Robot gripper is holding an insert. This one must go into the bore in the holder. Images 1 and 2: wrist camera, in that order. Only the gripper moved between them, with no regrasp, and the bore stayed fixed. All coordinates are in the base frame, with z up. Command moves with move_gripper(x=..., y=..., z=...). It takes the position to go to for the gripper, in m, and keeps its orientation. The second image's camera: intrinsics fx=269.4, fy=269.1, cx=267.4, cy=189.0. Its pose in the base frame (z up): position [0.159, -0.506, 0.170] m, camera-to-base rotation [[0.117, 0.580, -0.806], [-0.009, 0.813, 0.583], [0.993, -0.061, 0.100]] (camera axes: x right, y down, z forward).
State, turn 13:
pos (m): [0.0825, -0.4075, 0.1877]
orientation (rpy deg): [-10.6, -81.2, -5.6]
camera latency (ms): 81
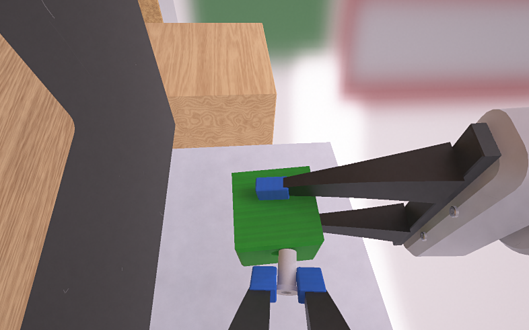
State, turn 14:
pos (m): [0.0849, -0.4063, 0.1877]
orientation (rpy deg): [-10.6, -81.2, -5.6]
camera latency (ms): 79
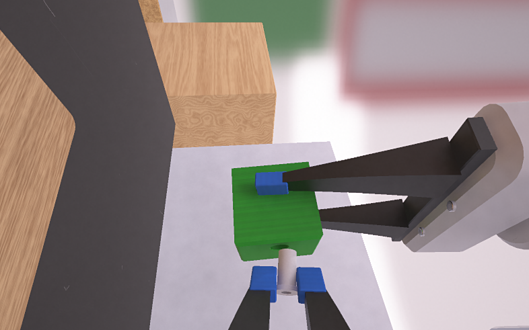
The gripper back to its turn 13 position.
move_gripper(x=0.0825, y=-0.4075, z=0.1877)

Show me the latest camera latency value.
79 ms
